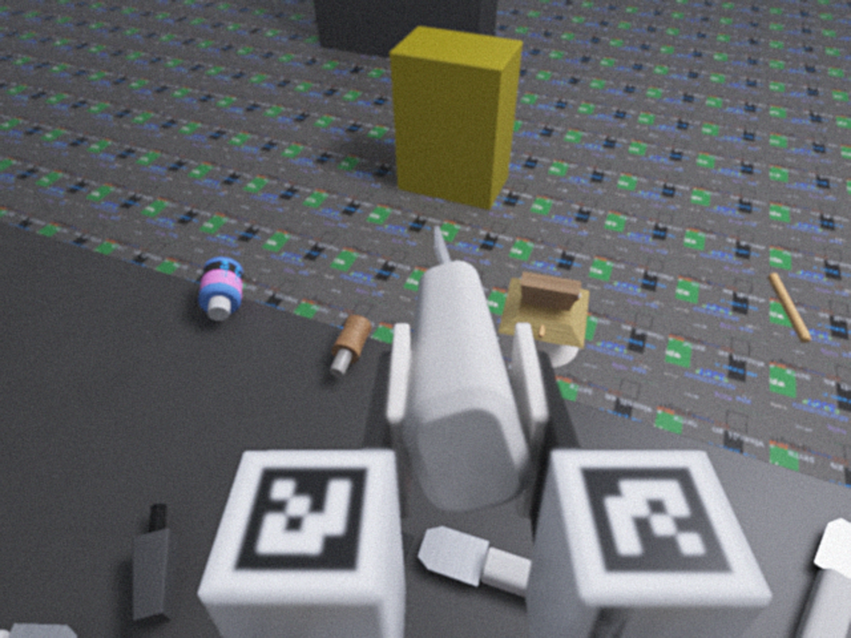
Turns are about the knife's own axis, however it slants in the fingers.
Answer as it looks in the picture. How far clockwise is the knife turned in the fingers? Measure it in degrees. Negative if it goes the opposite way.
-18

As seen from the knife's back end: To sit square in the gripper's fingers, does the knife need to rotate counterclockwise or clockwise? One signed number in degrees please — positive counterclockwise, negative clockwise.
-18
